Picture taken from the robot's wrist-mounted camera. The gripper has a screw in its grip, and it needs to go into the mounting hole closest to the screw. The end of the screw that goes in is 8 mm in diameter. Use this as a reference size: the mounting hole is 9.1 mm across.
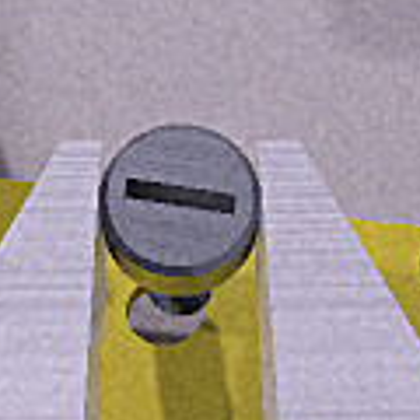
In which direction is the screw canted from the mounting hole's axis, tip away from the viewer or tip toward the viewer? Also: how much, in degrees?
12 degrees away
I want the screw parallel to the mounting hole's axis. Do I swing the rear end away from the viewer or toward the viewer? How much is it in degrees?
12 degrees away
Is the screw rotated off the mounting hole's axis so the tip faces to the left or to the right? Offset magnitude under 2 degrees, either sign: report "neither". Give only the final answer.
neither
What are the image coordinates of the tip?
(180, 284)
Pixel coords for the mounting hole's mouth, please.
(164, 309)
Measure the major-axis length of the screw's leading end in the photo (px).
67
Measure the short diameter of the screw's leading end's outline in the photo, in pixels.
64
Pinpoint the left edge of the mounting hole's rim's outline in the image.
(126, 314)
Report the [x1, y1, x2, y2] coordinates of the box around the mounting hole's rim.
[126, 275, 203, 345]
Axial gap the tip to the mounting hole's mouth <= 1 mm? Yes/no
no
